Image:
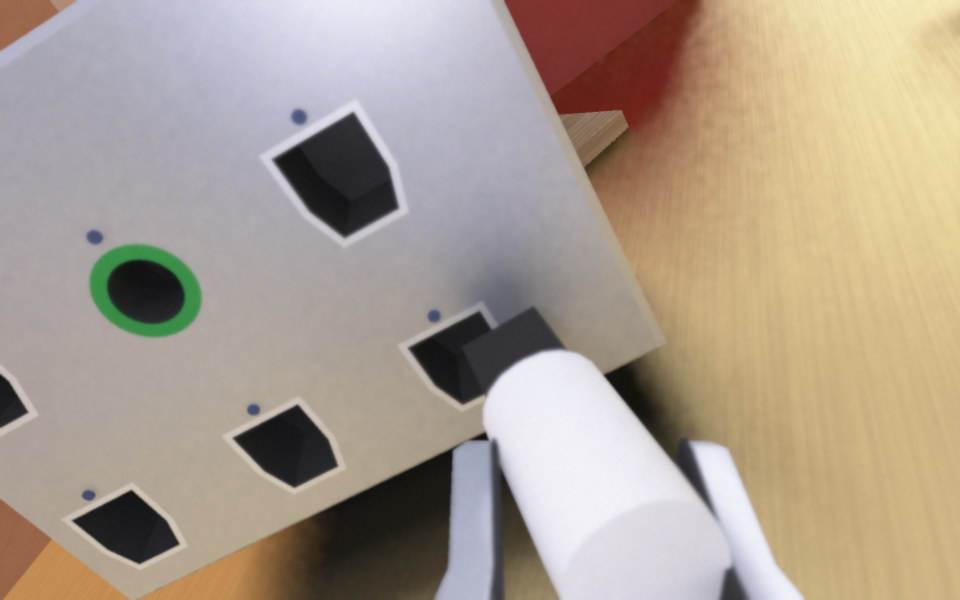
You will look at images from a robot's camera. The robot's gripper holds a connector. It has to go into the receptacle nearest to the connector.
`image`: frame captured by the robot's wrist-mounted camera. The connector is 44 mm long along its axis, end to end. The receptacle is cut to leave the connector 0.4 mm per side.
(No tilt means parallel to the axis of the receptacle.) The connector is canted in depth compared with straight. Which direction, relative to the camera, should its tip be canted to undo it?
Toward the camera
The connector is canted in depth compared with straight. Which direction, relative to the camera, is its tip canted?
Away from the camera
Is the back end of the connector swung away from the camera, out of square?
No
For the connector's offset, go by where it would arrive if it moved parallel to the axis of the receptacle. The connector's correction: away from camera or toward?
Away from the camera.
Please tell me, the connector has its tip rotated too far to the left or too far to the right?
Too far to the left.
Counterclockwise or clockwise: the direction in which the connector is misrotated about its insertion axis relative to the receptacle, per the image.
clockwise
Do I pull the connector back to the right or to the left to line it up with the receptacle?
left
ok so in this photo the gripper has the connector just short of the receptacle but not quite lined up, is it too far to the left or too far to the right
too far to the right
